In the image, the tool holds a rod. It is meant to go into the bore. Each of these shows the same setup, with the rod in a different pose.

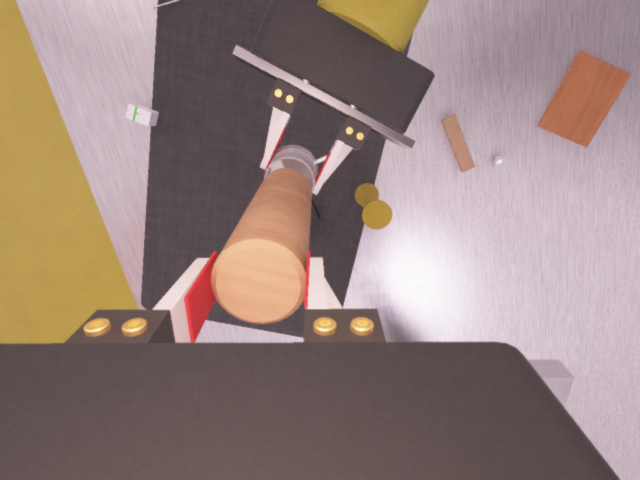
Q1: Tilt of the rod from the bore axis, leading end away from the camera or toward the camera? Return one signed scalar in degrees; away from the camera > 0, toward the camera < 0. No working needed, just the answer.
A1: 4

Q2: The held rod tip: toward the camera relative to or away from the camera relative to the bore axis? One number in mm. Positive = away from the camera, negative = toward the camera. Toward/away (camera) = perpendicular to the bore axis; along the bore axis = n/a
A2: -0.2

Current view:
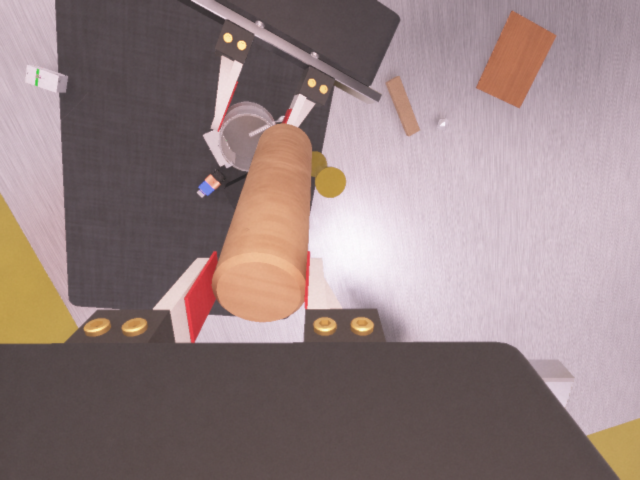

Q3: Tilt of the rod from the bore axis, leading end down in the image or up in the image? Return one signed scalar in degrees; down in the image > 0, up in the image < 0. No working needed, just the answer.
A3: -8

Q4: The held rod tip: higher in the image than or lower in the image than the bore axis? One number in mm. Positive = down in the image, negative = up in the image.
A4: 2.1

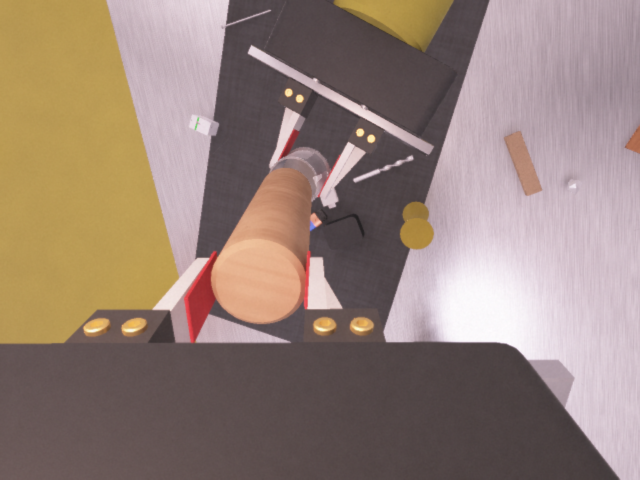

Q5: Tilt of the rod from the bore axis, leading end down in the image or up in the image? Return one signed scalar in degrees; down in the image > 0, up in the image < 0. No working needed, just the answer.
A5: 0

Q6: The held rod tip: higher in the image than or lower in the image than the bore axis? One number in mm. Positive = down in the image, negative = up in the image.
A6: 2.6

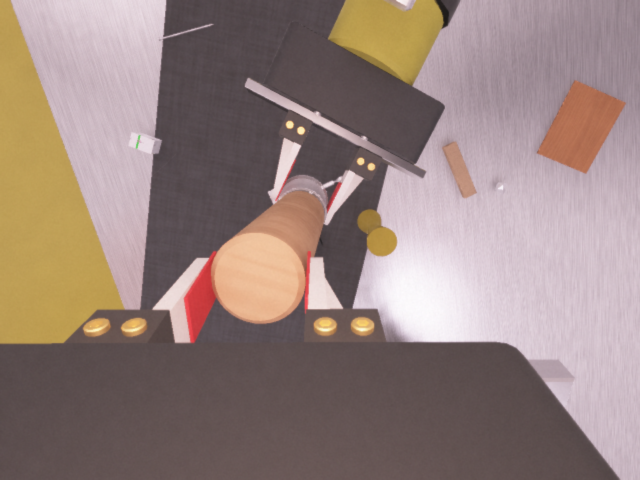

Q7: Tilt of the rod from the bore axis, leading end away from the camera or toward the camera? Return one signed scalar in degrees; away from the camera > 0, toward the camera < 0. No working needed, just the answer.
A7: 7

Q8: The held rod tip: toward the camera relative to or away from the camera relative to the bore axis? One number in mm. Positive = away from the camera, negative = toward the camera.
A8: -2.4

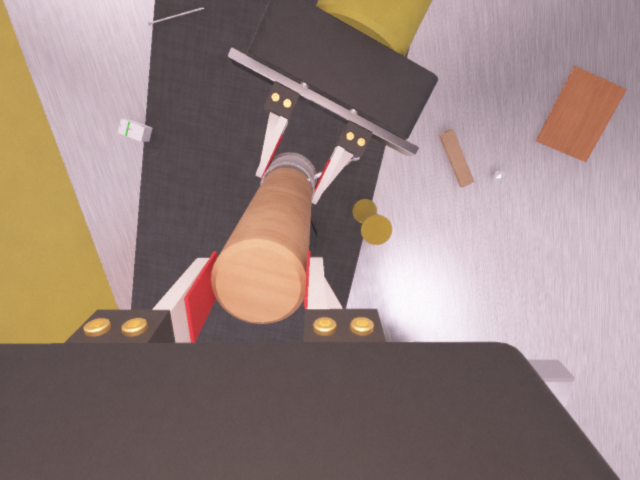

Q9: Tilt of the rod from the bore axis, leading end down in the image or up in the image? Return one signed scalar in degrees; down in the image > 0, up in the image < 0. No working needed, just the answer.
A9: 0

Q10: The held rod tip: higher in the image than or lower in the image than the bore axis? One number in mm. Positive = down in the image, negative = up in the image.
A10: 0.0

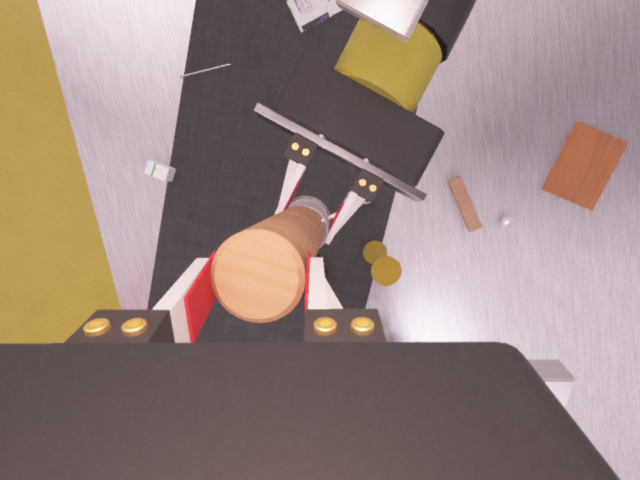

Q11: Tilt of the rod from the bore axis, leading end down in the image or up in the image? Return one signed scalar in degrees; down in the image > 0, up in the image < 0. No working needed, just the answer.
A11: 7

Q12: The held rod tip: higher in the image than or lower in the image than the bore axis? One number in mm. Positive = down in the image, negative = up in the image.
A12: -4.1

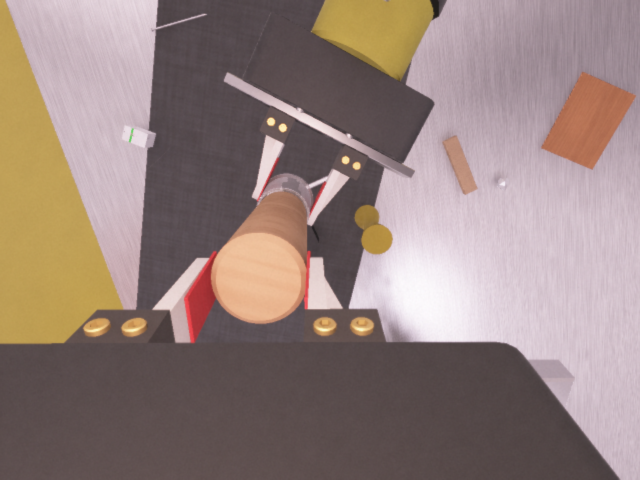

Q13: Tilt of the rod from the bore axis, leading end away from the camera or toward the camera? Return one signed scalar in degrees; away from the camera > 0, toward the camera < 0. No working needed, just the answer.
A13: 10

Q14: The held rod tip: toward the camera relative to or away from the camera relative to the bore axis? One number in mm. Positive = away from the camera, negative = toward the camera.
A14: 0.0
